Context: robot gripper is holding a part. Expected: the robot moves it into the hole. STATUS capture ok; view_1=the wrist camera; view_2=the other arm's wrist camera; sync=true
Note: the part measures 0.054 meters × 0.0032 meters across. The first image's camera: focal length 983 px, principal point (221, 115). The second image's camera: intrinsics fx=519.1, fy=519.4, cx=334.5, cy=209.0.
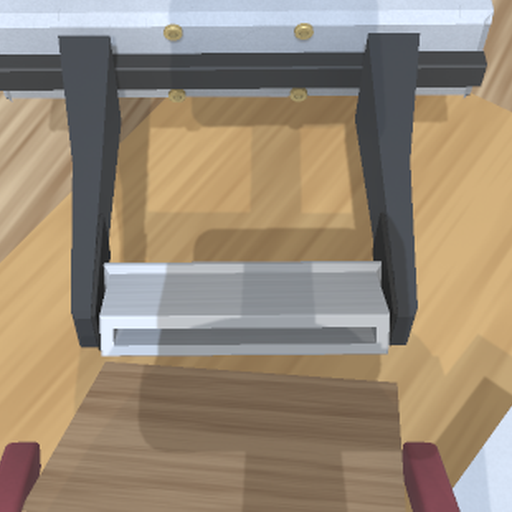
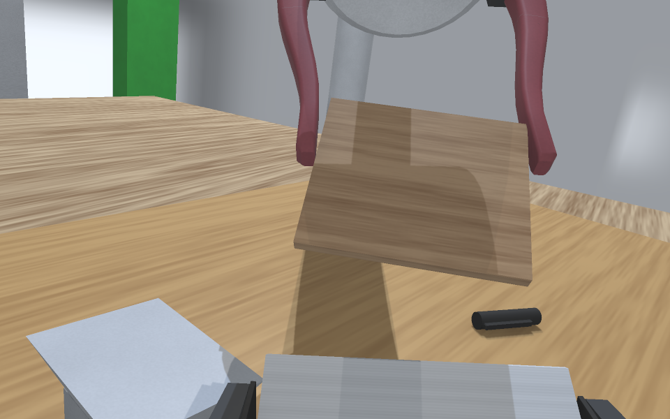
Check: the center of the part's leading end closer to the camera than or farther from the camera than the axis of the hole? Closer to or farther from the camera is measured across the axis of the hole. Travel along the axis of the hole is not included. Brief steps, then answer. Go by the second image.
The second image: leading end at (409, 264), hole at (413, 368)
The first image: leading end at (248, 379), hole at (244, 336)
Let g be the gap along the axis, d the offset away from the second image's camera, and s the offset to the right in the second image
s ≈ 0.6 mm
In the second image it looks 22.7 mm out along the axis: 0.93 g - 0.38 d = 22.7
In the first image it looks 7.7 mm out along the axis: 0.5 g + 0.85 d - 0.18 s = 7.7
Solving: g = 22.7 mm, d = -4.2 mm
So: Closer

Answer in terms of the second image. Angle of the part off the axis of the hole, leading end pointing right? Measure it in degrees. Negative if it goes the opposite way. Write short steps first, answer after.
Leading end at (409, 264)
30 mm back along its center line: (421, 163)
If it were straight, that would be at (403, 168)
The difference has a component of 18.0 px right
At about 3.87 px/mm, that's 18.0 / 3.87 = 4.7 mm
Its rear end leans asin(4.7 / 30) = 9° that way, so its leading end points left
So: -9

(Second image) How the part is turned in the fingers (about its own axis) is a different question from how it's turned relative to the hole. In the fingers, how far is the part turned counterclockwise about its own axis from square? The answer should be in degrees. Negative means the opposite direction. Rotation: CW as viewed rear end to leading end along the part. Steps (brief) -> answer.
Across its leading end, its midline runs from (293, 245) to (530, 284)
Square in the fingers, that would run from (293, 244) to (529, 284)
So it's rolled about 0°
So: 0

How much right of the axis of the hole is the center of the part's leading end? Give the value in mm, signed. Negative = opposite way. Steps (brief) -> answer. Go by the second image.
Leading end at (409, 264), hole at (413, 368)
Gap along the axis ≈ 22.8 mm
Pushed straight in, it lands at (415, 360)
Its miss has a component of 2.8 px right
Scale that way ≈ 4.97 px/mm
Offset = 2.8 / 4.97 = 0.6 mm
So: 0.6

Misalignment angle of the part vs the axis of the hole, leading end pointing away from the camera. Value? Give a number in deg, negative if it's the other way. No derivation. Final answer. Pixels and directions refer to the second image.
4

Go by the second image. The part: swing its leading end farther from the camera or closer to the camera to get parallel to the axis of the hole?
Closer
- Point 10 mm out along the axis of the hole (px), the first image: (246, 362)
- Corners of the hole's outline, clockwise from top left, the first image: (112, 328), (376, 327), (376, 343), (113, 345)
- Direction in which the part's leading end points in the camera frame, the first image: [0.14, -0.20, 0.97]
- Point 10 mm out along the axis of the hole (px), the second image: (410, 324)
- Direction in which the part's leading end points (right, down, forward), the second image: [-0.18, 0.82, -0.55]
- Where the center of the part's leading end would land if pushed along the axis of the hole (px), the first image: (245, 318)

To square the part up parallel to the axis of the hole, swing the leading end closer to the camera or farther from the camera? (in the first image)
Closer

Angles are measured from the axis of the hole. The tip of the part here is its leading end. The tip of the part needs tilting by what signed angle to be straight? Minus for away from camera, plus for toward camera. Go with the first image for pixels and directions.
+6°
